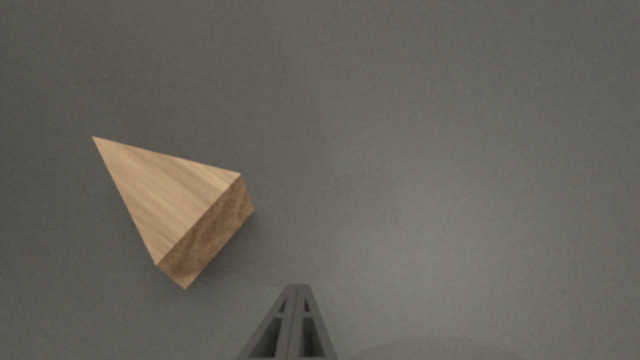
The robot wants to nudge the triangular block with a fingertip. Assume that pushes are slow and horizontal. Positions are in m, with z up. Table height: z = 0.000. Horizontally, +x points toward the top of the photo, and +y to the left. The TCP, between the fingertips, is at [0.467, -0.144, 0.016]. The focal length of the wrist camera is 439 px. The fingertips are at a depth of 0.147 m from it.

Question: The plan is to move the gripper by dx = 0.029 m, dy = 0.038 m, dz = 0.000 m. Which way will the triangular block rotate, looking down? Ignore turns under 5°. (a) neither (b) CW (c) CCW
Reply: a

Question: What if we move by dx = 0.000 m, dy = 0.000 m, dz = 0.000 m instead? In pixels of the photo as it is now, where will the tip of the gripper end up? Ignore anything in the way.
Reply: [299, 303]
